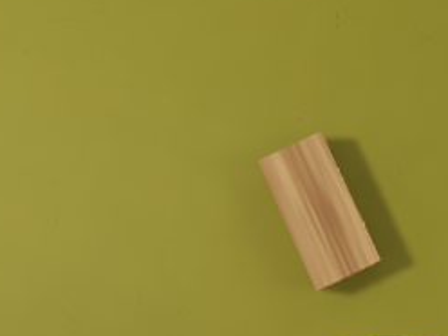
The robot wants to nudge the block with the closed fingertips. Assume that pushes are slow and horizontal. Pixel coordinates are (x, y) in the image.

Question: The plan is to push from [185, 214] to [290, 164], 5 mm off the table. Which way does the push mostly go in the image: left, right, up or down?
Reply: right

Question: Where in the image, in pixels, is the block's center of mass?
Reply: [320, 211]

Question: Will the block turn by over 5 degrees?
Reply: Yes.
